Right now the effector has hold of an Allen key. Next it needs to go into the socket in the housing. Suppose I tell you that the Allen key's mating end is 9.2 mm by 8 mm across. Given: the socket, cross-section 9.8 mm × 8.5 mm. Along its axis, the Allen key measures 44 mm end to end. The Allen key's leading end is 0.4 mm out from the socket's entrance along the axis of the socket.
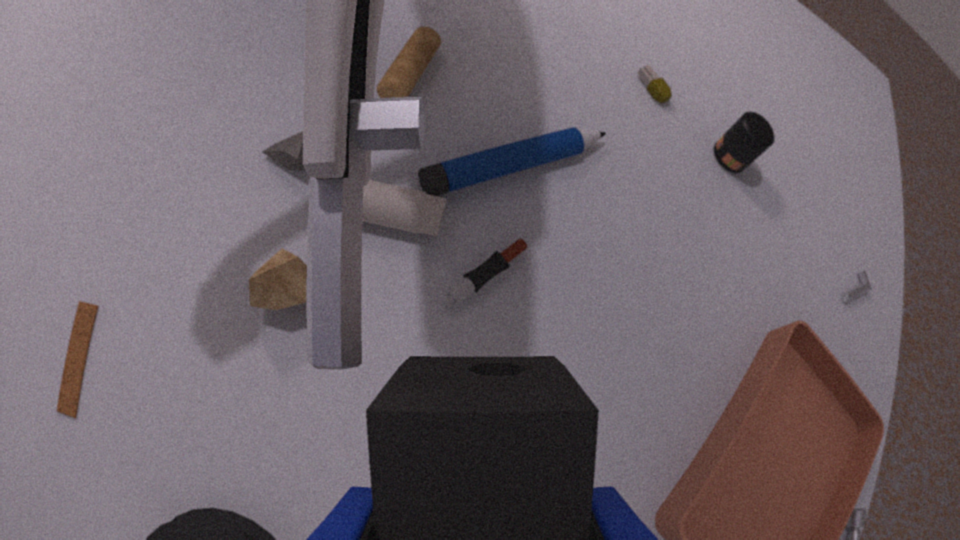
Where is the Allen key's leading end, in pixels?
(334, 365)
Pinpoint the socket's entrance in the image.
(497, 369)
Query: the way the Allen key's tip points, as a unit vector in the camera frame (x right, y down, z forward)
[0.00, 1.00, -0.04]
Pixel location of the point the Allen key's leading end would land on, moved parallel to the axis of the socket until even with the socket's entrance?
(334, 368)
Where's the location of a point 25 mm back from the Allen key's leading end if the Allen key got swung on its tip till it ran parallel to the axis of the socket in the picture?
(332, 207)
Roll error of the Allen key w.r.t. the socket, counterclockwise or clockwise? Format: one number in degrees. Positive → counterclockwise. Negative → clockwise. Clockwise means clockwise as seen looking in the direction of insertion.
+1
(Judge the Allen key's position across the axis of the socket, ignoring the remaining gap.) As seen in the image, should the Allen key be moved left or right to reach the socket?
Right
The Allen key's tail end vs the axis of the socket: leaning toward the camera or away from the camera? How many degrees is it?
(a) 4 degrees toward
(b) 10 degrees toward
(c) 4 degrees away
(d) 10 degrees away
c
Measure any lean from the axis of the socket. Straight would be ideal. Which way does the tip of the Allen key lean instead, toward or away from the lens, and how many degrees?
Toward the lens, 4°
